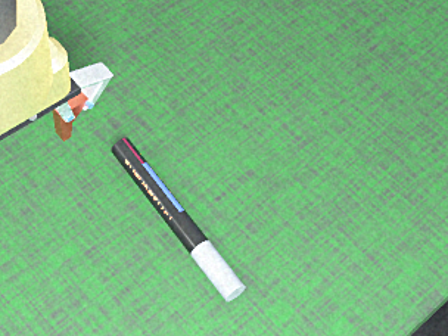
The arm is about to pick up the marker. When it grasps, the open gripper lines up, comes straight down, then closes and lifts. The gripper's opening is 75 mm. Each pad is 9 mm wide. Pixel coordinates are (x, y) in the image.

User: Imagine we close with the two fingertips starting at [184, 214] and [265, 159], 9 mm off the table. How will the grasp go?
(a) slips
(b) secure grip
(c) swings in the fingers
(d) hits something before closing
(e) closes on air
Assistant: d
